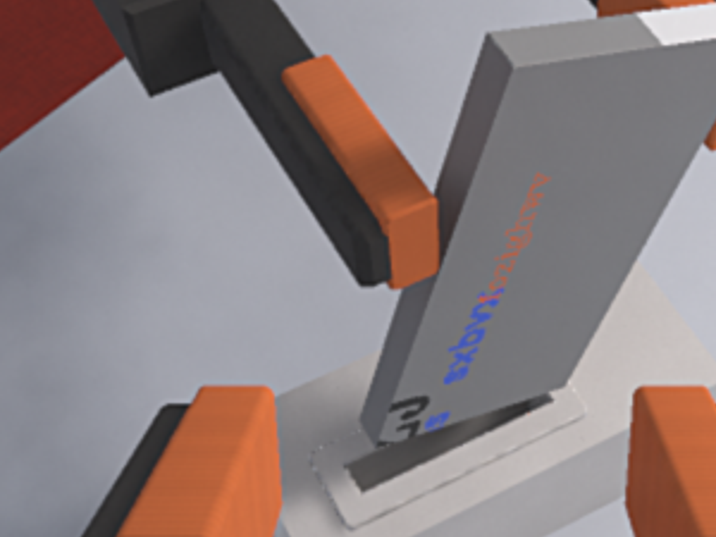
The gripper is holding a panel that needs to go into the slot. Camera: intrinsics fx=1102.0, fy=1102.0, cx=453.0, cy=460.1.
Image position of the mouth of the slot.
[450, 431]

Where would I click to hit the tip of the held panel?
[465, 403]

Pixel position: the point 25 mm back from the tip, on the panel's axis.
[506, 315]

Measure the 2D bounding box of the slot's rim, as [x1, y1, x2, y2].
[345, 374, 551, 492]

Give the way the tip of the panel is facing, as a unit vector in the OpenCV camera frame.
[-0.26, 0.55, 0.80]

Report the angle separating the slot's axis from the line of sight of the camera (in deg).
28

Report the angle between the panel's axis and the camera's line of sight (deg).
40

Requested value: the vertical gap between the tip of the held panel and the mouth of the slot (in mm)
13

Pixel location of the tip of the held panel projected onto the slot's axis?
[451, 399]

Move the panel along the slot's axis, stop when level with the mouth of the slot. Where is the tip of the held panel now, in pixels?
[463, 436]

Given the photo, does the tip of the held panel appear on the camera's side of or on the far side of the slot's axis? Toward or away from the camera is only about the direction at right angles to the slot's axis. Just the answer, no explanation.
Camera's side

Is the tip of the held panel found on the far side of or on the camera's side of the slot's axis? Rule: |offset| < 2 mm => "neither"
neither

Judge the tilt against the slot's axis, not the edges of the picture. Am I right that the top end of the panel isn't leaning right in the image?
No

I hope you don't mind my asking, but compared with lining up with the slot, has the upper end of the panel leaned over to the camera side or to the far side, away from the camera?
Far side

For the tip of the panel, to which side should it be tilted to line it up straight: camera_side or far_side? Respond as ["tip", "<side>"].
["tip", "far_side"]

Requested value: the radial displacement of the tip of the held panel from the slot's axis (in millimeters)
3

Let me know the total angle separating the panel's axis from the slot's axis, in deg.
16
